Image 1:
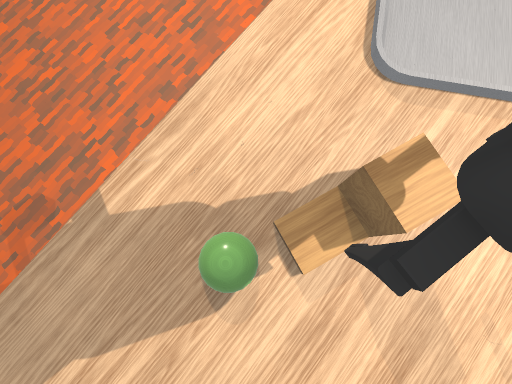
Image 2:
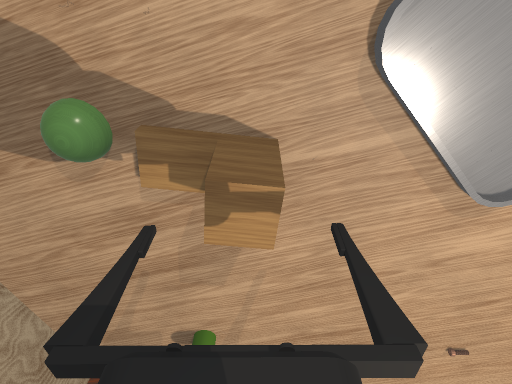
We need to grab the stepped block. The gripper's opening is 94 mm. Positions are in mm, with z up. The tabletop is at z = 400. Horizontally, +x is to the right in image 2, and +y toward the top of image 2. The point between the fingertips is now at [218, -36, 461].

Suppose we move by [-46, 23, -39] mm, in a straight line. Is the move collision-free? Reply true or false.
false

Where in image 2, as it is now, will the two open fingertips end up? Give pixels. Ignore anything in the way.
[93, 158] and [246, 156]
